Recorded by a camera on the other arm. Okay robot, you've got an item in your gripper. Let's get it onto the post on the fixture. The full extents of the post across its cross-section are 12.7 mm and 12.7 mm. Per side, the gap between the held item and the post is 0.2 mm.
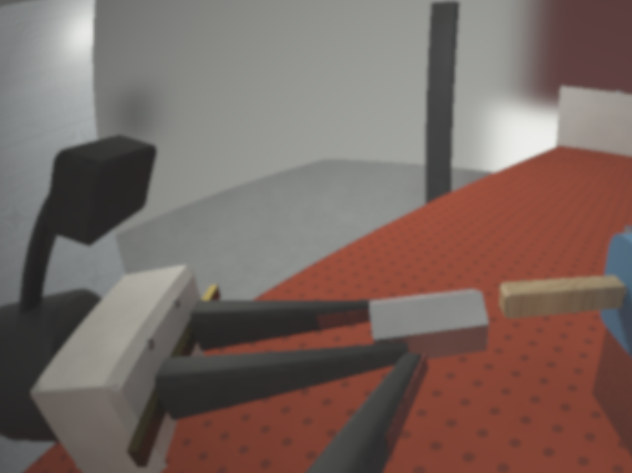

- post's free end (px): (502, 300)
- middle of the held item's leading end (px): (480, 318)
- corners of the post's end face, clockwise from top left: (499, 285), (505, 296), (504, 316), (498, 305)
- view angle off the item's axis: 77°
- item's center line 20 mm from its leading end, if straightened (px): (436, 322)
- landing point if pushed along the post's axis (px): (501, 317)
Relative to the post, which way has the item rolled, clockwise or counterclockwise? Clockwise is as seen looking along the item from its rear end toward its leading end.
clockwise
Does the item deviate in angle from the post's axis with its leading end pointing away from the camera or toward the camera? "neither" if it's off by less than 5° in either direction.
neither
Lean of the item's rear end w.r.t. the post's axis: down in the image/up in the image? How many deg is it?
2° down
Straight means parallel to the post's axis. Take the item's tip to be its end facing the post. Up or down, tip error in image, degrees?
Up 2°
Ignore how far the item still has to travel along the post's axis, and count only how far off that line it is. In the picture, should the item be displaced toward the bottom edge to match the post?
No
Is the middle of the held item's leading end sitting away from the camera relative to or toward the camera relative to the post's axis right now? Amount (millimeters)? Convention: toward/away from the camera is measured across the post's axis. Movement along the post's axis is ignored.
Hard to tell from this view: somewhere between 6 mm toward and 9 mm away. I'd look again from closer, or from another side.
